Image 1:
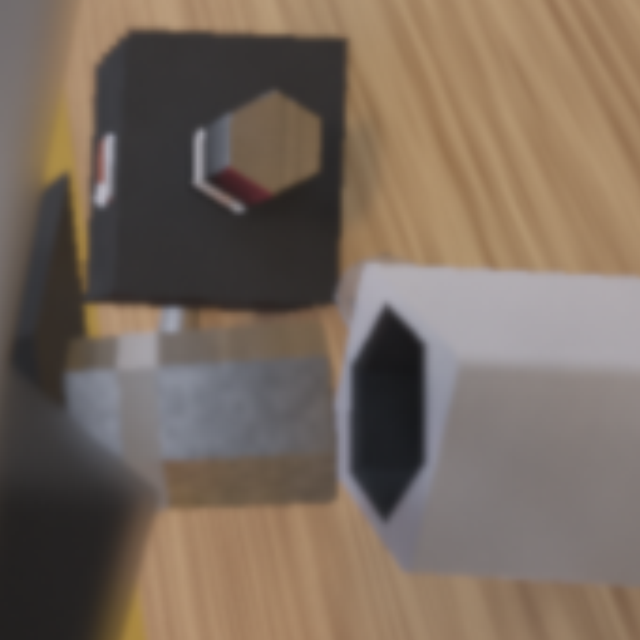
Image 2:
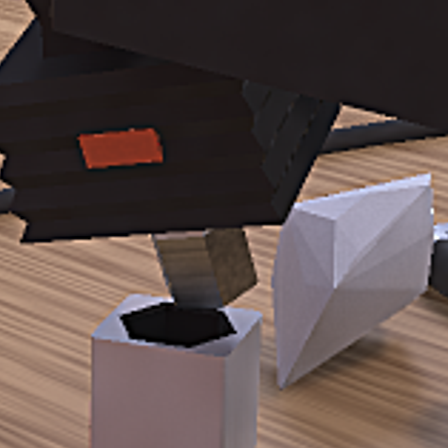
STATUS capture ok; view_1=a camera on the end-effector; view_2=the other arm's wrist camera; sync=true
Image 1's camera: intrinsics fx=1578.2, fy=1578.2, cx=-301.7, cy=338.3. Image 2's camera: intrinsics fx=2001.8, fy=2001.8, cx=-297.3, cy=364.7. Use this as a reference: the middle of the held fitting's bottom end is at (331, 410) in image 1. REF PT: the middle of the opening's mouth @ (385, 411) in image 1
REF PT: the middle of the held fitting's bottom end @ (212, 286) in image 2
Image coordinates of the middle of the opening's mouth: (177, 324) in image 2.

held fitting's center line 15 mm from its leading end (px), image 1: (119, 422)
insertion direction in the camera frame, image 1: [1.00, 0.05, -0.05]
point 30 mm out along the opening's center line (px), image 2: (182, 121)
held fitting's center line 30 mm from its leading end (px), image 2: (158, 100)
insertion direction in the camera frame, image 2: [0.07, 0.91, 0.40]
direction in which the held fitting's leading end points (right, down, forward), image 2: [0.36, 0.82, 0.45]
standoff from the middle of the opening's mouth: 5.7 mm
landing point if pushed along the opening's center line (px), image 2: (211, 324)
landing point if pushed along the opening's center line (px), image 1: (410, 415)
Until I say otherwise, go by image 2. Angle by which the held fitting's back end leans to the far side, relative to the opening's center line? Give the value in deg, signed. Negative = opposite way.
-9
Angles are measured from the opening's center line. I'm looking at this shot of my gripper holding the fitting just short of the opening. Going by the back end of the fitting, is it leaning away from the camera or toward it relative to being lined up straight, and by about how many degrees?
Toward the camera, 9°
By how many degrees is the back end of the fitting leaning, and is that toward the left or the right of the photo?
15°, toward the left.
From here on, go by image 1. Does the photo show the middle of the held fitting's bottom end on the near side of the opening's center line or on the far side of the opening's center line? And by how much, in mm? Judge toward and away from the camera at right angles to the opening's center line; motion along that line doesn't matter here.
near side, 4.7 mm
